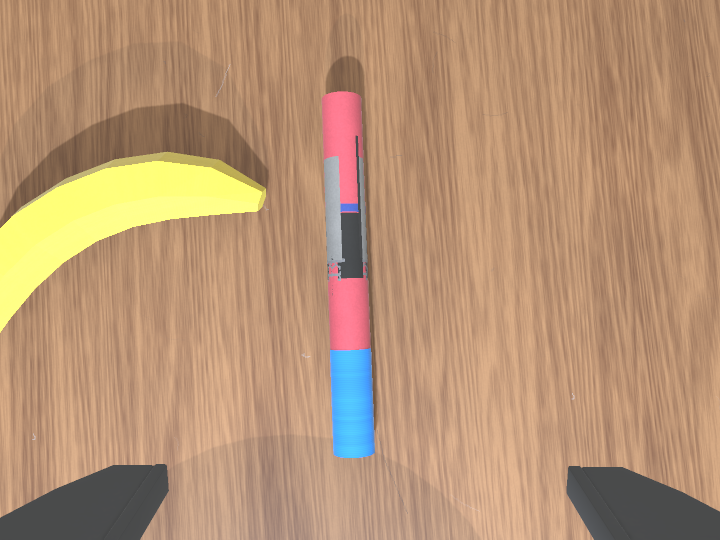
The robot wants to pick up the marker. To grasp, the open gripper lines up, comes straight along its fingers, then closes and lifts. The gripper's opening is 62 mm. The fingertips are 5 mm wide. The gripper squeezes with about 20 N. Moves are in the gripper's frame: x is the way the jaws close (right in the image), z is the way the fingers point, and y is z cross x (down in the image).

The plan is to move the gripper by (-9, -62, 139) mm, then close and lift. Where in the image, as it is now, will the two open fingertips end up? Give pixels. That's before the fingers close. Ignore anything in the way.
(261, 122) and (426, 122)

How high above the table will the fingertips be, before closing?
22 mm

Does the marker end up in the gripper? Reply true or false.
false
